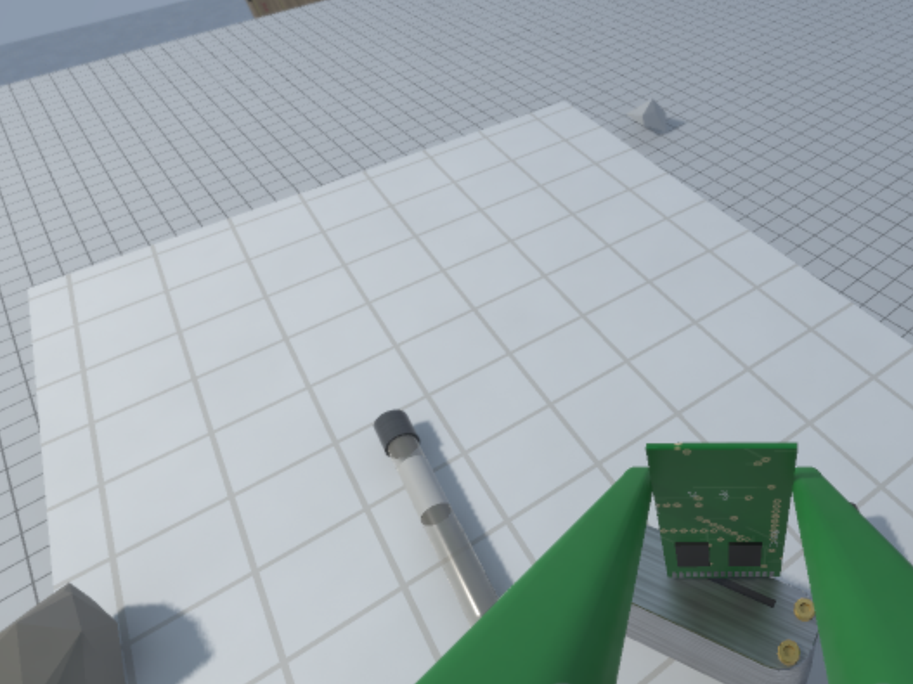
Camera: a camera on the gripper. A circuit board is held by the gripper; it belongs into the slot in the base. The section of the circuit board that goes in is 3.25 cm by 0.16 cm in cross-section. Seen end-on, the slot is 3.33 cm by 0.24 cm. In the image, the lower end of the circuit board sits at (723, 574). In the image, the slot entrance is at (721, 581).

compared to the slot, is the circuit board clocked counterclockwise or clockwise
counterclockwise

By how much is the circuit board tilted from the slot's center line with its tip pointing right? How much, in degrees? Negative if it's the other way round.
-1

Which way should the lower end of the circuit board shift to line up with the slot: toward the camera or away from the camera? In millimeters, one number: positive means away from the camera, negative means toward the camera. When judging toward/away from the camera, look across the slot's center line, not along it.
-1.2

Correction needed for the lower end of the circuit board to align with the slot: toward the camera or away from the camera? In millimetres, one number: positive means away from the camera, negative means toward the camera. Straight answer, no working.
-1.2

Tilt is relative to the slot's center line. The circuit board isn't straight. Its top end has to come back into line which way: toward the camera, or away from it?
away

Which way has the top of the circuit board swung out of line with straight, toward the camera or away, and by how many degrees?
Toward the camera, 3°

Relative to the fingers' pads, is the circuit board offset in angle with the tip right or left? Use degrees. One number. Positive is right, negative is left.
0

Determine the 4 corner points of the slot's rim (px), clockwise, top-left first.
(672, 555), (776, 600), (773, 608), (668, 562)

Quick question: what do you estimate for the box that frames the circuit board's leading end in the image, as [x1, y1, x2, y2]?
[667, 571, 780, 577]

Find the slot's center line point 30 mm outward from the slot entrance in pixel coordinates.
(718, 530)

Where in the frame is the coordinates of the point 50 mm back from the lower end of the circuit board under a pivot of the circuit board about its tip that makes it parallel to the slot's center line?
(719, 480)

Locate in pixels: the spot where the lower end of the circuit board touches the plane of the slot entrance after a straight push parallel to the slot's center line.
(723, 577)

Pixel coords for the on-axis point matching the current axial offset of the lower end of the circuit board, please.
(721, 578)
